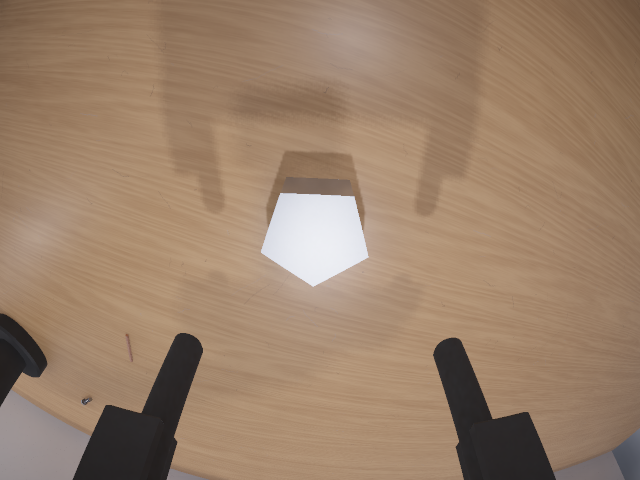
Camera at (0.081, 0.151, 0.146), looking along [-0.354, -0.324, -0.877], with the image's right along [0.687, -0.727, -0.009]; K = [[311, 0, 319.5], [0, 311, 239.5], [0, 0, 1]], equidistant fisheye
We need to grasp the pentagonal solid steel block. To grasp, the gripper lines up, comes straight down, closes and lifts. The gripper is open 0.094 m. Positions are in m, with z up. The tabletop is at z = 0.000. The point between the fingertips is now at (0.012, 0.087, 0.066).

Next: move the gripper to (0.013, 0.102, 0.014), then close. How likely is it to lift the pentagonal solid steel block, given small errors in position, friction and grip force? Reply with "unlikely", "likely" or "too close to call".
unlikely

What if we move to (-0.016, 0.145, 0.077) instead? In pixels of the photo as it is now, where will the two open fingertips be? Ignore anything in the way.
(61, 314) and (274, 341)

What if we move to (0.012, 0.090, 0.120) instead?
(154, 465) and (468, 472)
